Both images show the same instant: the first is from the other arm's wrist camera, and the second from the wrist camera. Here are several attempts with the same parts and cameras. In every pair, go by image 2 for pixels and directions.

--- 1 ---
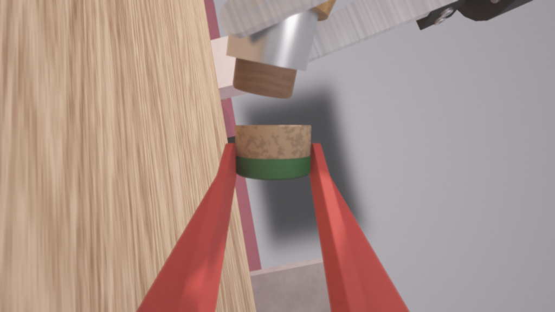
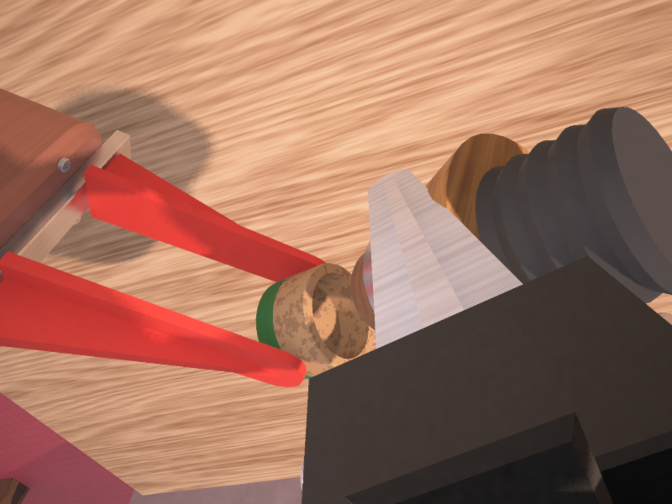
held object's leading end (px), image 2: (385, 292)
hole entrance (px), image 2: (342, 314)

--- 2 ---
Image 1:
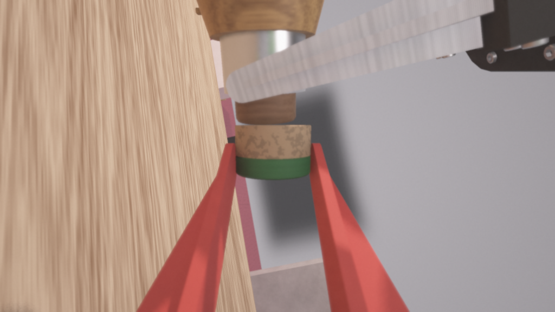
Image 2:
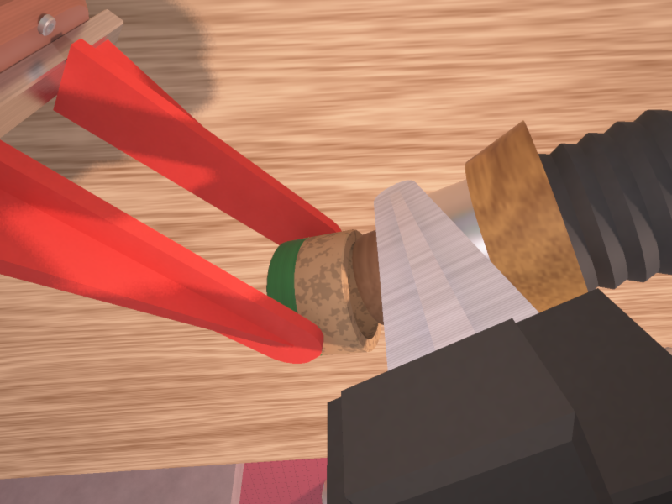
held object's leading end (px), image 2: (375, 280)
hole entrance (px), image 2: (364, 289)

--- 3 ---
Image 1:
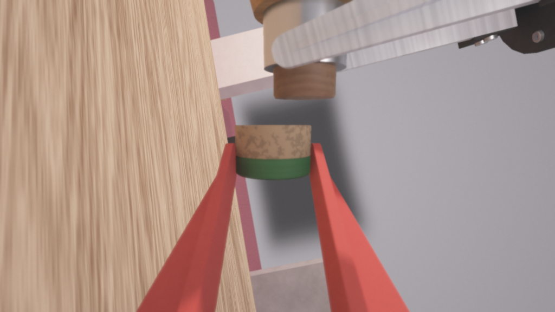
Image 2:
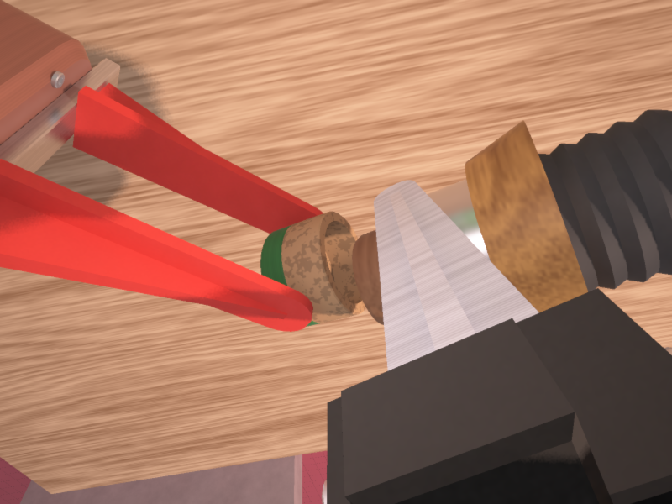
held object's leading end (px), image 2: (375, 280)
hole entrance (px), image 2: (346, 261)

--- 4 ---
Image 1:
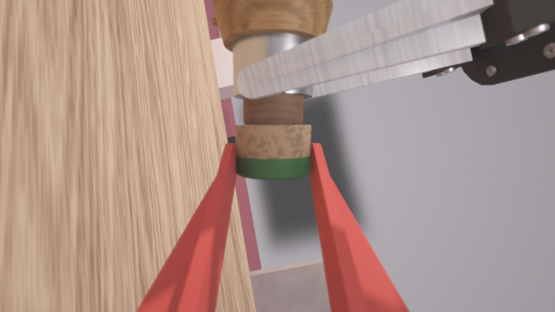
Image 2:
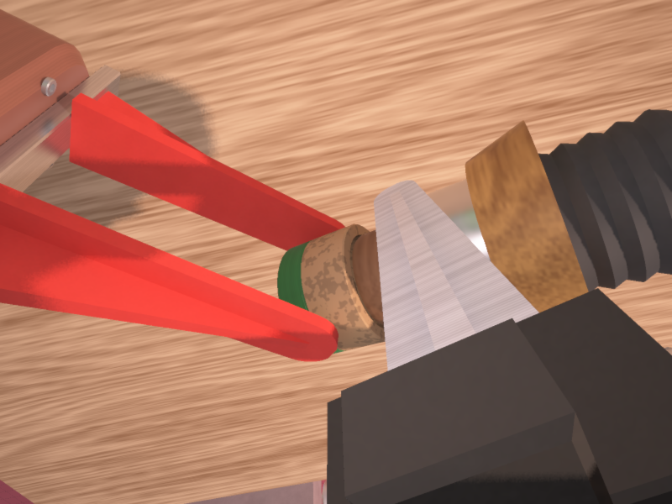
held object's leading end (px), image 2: (375, 280)
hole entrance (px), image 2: (374, 280)
